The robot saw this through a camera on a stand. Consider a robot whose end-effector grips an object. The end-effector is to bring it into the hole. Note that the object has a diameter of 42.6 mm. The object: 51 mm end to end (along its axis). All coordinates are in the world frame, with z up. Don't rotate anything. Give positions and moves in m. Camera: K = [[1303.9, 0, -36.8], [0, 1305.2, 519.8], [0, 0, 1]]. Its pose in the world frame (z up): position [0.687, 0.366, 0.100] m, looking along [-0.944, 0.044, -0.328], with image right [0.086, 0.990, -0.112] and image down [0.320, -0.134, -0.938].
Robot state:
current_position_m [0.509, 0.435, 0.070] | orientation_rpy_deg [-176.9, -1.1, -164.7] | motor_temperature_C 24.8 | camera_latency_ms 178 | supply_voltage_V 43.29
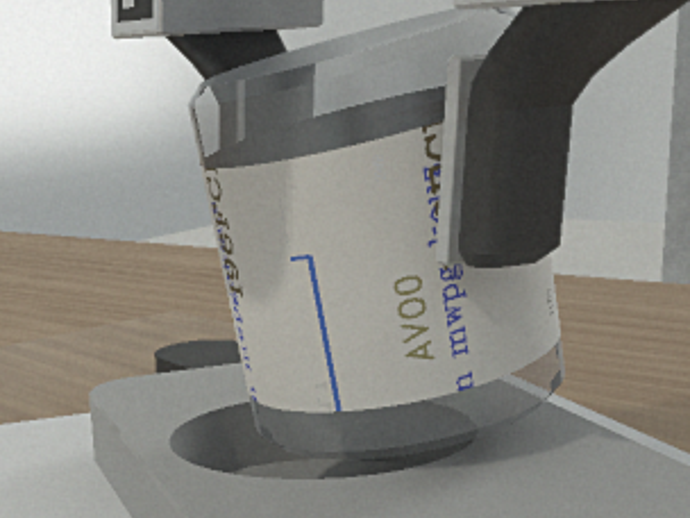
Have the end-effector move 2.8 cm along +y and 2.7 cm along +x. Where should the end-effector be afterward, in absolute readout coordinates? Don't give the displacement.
[0.536, 0.463, 0.070]
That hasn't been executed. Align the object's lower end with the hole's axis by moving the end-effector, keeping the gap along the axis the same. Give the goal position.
[0.505, 0.423, 0.070]
